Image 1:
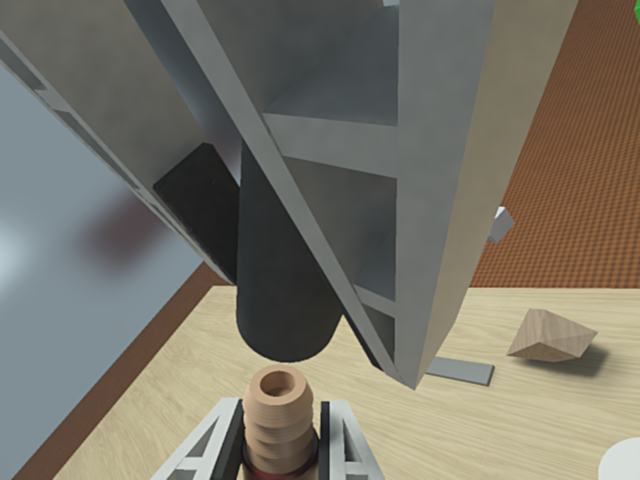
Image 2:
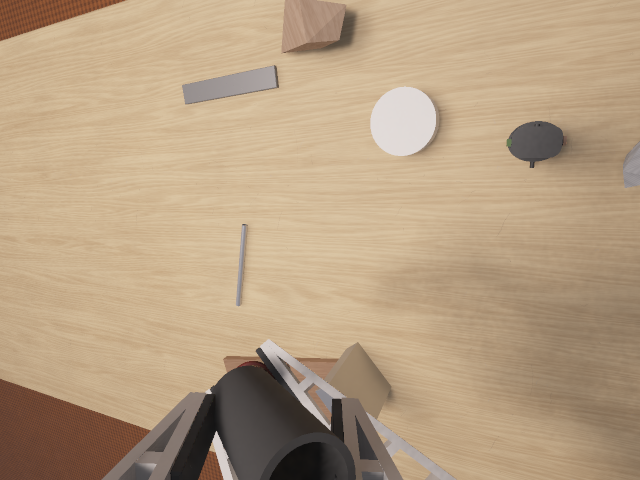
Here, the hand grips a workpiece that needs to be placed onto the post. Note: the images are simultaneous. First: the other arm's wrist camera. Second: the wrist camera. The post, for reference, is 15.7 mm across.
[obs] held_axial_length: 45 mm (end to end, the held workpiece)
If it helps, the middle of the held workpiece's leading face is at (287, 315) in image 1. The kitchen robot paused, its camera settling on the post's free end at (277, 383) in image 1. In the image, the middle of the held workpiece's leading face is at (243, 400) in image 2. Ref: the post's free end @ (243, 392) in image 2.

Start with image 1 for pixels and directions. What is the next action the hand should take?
Swing the workpiece's back end 7° to the left and 28° further from the camera, pivoting on its leading end. Shift the workpiece 2.4 mm to the left and 2.8 mm further from the camera. Then guide it straight on.
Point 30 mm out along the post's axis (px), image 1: (272, 259)
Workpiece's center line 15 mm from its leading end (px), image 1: (297, 270)
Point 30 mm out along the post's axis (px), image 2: (221, 405)
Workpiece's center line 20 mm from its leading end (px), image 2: (265, 429)
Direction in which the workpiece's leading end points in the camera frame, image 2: [-0.43, 0.03, 0.90]
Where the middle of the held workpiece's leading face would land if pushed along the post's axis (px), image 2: (254, 392)
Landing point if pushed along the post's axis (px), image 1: (289, 392)

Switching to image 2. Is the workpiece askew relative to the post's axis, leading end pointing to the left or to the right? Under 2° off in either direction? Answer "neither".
Left

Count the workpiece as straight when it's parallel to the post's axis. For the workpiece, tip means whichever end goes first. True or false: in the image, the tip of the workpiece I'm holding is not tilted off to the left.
False
